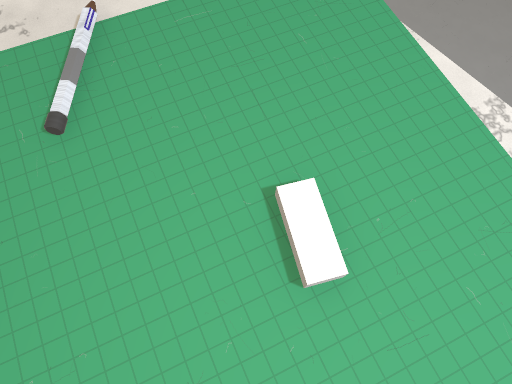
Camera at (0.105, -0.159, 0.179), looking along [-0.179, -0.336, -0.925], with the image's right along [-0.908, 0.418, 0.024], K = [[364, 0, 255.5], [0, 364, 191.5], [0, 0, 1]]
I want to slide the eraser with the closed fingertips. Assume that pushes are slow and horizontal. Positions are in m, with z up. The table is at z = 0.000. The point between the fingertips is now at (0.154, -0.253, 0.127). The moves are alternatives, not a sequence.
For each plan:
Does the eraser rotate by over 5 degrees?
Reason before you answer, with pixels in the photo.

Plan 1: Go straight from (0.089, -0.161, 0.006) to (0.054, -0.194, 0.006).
Center of mass: (309, 231)
Path: (275, 322) to (310, 226)
The line of the push goes through the center of mass.
The fingertip meets that side 53° from head-on, so it slides along it, and the force ends up right of the center of mass.
That turns it counterclockwise.
Answer: Yes.

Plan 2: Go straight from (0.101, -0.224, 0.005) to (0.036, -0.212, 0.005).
Center of mass: (309, 231)
Path: (200, 212) to (324, 182)
Looking along the push, its line passes 0.023 m left of the center of mass.
Pushing on the left turns it clockwise.
Answer: Yes.

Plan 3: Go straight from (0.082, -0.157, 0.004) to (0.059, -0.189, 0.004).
Center of mass: (309, 231)
Path: (293, 323) to (307, 240)
The line of the push goes through the center of mass.
The fingertip meets that side 33° from head-on, so it slides along it, and the force ends up right of the center of mass.
That turns it counterclockwise.
Answer: Yes.
